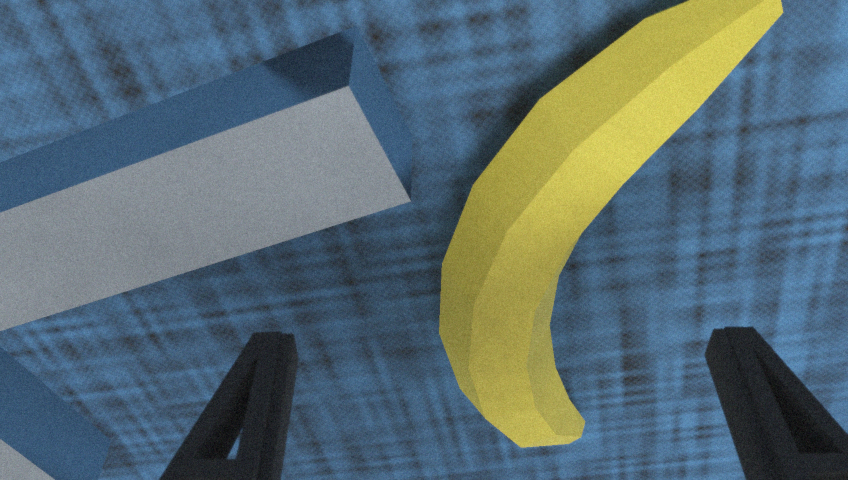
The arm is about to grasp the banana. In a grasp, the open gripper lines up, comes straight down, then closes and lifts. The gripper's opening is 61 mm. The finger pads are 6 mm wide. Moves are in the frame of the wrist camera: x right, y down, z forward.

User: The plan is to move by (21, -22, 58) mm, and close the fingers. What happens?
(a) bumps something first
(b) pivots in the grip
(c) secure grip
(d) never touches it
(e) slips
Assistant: c

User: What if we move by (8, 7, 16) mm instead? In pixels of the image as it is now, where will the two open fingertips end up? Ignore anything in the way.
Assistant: (357, 372) and (719, 368)

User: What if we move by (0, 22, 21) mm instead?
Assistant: (315, 454) and (664, 450)

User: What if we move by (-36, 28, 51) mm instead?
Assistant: (168, 443) and (454, 440)

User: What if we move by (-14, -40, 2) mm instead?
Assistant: (205, 76) and (609, 70)

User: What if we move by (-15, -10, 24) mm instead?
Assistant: (235, 269) and (575, 265)

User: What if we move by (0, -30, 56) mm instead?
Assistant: (337, 175) and (616, 171)
